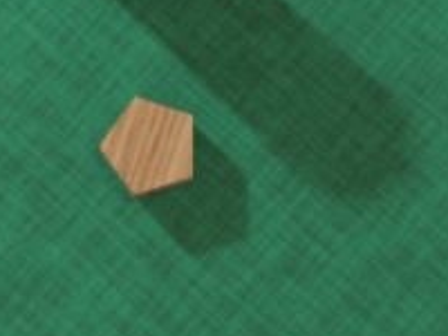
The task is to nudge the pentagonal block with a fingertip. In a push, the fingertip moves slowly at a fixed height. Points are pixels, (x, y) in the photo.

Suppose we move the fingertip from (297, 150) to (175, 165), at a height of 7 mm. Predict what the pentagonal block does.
It slides, and turns clockwise by about 20° (seen from above).
